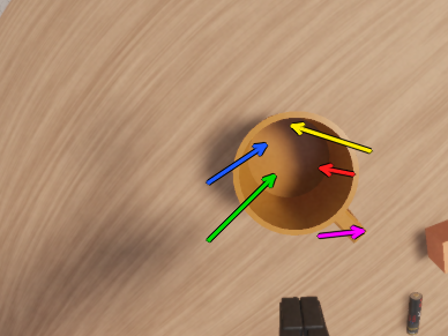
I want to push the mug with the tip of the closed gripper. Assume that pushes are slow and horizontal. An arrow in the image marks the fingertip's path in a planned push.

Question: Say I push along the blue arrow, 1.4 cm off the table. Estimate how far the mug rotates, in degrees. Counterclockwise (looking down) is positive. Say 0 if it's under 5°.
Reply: -25

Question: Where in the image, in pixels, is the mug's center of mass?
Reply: (297, 169)

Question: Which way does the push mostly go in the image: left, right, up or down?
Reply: right

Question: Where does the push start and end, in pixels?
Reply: From (208, 182) to (264, 145)
